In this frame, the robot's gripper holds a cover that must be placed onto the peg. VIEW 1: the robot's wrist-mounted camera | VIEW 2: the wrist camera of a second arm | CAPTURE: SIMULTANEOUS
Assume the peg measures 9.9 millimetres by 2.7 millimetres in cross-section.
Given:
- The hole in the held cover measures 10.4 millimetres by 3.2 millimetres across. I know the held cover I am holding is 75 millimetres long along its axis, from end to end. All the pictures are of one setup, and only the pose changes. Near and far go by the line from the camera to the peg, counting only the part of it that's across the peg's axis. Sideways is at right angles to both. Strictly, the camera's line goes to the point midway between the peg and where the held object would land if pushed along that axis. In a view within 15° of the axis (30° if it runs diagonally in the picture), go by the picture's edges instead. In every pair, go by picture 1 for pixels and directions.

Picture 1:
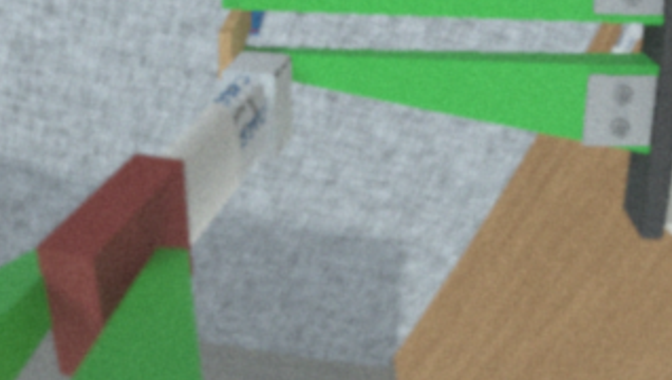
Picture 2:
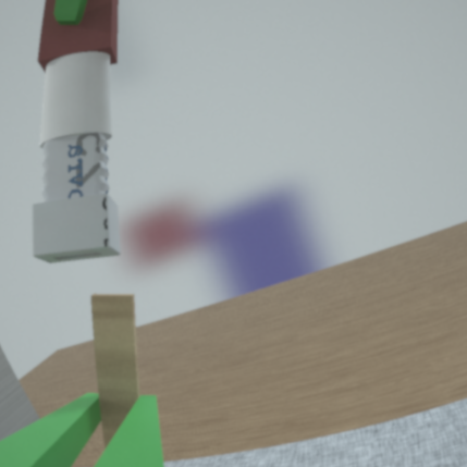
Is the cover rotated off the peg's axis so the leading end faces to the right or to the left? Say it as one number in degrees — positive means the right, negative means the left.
15

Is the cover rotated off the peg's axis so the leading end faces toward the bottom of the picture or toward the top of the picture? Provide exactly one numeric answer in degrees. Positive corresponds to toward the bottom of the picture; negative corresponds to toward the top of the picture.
-5

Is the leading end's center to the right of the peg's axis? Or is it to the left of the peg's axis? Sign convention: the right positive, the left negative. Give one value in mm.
9.1

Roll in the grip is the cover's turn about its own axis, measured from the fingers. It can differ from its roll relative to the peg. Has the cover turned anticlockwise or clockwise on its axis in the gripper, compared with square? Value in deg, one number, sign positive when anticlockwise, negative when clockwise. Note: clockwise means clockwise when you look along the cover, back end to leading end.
1
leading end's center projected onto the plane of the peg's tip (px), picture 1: (270, 81)

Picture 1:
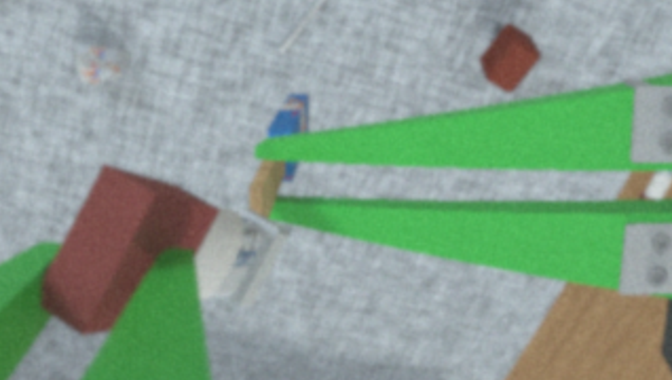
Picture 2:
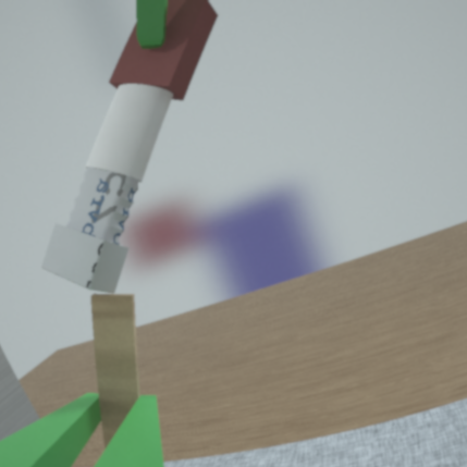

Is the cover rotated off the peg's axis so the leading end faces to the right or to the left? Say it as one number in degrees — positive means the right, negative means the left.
13

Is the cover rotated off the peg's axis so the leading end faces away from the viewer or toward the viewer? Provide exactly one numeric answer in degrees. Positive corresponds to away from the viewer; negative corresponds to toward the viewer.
15

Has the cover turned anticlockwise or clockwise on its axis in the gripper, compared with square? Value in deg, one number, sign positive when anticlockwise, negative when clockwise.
-27
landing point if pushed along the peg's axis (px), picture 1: (252, 252)

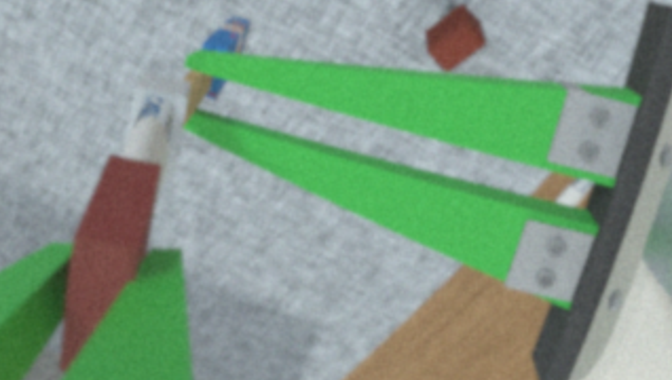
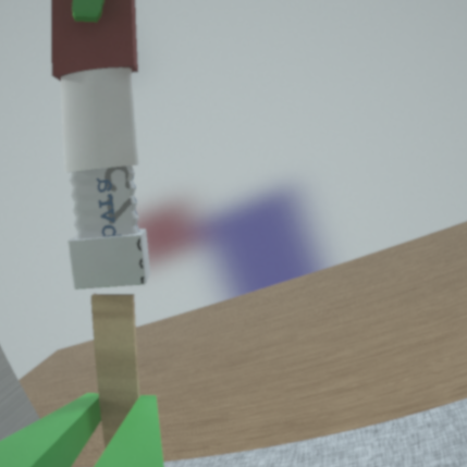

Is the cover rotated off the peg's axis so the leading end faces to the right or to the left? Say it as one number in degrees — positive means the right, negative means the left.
-5

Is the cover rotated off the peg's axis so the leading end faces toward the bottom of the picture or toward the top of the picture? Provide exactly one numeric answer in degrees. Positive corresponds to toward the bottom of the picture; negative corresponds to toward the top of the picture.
-5

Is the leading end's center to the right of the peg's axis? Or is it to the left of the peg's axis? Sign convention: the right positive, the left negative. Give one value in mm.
-2.1

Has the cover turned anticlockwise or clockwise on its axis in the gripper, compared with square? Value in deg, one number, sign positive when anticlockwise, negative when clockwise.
-12
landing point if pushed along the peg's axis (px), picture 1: (162, 114)
